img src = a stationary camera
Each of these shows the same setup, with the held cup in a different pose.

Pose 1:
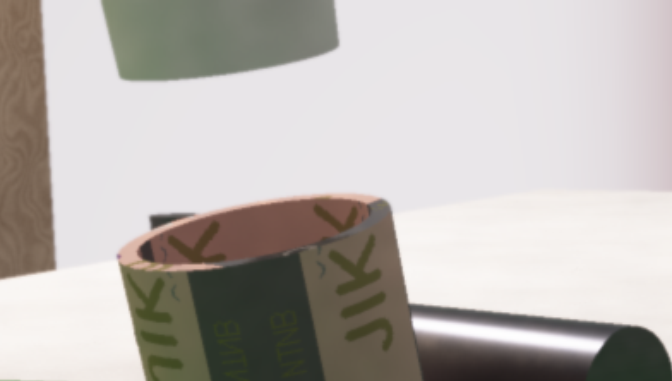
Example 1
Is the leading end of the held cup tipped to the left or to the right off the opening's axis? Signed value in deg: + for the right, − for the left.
-2
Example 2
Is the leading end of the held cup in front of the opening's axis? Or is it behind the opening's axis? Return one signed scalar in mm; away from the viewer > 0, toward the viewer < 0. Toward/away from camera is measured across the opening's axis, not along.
-4
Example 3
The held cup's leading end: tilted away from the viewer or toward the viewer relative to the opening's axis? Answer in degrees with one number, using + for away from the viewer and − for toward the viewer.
-1
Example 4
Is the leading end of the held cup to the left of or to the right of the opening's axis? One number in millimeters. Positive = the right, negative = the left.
1
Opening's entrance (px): (254, 229)
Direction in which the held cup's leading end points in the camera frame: [0.12, 0.94, 0.31]

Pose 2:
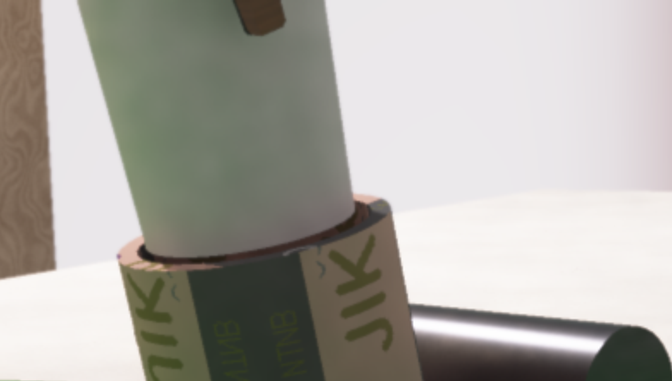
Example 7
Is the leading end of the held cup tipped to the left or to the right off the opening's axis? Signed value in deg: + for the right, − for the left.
0
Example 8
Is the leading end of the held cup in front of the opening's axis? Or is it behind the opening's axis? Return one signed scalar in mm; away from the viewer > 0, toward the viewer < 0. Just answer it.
2
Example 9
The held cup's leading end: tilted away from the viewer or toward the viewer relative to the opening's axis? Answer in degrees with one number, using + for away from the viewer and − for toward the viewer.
0
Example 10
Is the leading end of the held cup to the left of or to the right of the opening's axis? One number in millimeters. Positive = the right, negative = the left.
0
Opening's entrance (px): (254, 229)
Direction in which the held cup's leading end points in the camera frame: [0.14, 0.93, 0.33]

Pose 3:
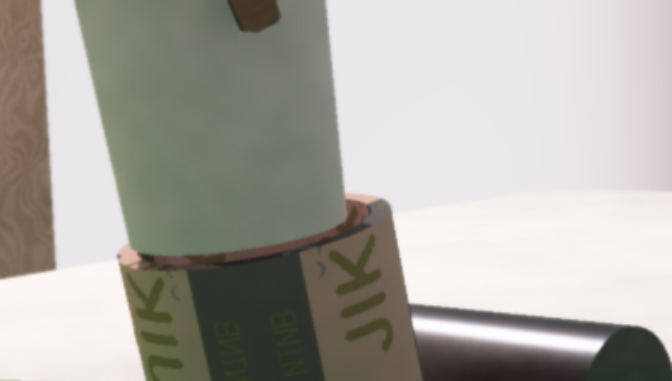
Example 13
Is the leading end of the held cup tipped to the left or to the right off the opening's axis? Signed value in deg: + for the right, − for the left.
-3
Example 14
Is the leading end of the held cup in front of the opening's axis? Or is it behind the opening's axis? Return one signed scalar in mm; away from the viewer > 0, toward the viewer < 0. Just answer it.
-6
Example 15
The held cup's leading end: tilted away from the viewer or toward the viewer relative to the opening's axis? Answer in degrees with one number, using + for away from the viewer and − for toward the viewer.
-2
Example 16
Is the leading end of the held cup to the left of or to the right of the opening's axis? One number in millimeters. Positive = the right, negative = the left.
-2
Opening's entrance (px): (254, 229)
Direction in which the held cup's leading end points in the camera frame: [0.10, 0.95, 0.28]

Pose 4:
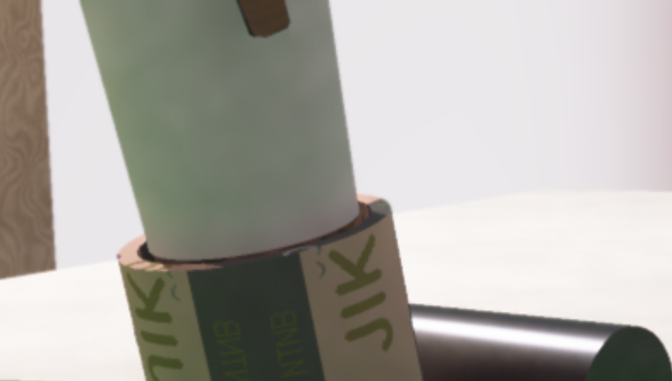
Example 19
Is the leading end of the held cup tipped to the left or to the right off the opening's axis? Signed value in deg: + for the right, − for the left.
0
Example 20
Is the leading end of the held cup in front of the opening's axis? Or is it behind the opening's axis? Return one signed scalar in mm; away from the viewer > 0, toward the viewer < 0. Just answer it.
0
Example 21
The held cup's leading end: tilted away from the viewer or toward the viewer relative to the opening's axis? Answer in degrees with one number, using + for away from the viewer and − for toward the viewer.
0
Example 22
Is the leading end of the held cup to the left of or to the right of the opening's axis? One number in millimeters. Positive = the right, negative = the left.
0
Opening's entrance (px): (254, 229)
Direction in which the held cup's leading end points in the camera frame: [0.14, 0.93, 0.33]

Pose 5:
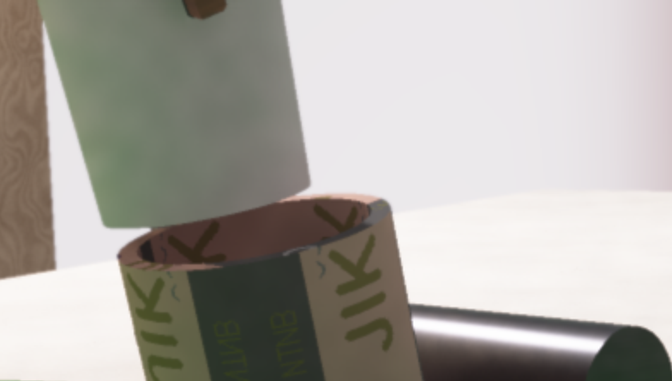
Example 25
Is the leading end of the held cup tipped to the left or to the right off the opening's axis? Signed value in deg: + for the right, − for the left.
0
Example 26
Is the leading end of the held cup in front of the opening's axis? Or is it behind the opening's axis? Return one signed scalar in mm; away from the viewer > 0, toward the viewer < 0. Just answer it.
6
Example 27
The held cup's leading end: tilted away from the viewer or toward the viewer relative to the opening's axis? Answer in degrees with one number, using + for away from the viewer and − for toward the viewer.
-4
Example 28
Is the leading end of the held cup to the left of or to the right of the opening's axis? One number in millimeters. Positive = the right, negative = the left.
-6
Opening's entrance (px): (254, 229)
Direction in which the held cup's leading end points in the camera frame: [0.16, 0.95, 0.27]

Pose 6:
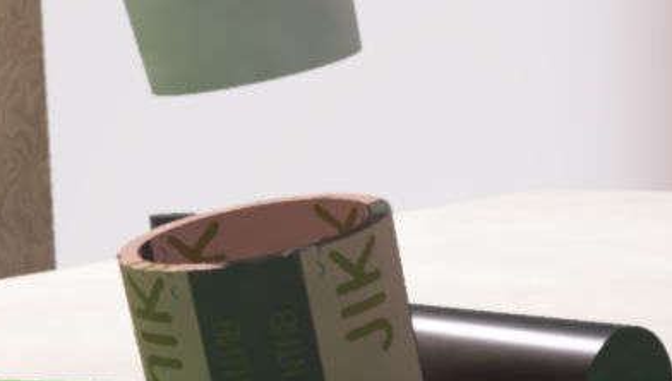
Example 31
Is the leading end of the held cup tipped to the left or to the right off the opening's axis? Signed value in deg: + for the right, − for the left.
2
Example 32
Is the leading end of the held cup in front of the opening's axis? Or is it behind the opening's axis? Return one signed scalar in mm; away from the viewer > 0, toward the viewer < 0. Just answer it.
4
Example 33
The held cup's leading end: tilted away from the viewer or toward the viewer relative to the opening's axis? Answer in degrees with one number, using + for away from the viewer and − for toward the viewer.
-2
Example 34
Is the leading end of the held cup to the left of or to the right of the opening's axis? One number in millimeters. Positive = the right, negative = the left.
5
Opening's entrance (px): (254, 229)
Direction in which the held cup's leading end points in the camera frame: [0.18, 0.93, 0.31]

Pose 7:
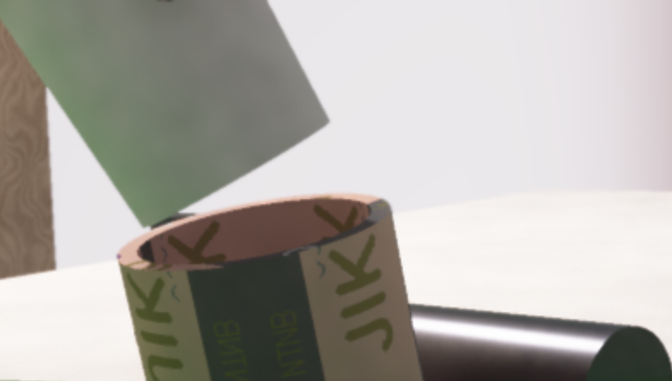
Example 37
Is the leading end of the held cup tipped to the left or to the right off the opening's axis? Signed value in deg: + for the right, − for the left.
19
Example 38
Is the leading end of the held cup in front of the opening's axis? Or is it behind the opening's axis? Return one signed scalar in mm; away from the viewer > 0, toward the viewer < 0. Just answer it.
-2
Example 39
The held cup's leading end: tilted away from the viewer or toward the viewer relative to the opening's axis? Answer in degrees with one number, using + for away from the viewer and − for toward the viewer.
-8
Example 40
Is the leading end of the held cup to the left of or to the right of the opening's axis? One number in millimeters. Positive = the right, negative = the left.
-1
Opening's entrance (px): (254, 229)
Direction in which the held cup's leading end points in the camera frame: [0.48, 0.85, 0.24]

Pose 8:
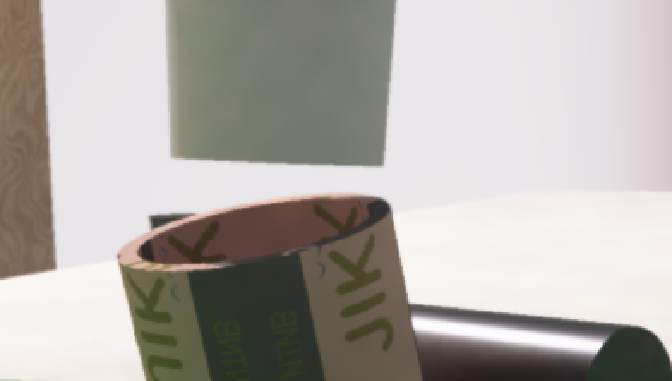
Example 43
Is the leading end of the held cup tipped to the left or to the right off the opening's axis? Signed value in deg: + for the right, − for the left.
-13
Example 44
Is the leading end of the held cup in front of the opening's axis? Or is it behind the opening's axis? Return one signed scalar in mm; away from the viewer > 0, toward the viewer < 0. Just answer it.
3
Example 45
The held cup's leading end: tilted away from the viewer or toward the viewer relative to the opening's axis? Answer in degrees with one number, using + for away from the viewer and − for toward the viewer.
-10
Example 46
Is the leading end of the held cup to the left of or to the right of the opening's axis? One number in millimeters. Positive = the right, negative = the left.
5
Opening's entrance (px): (254, 229)
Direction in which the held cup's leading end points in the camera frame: [-0.04, 0.99, 0.13]
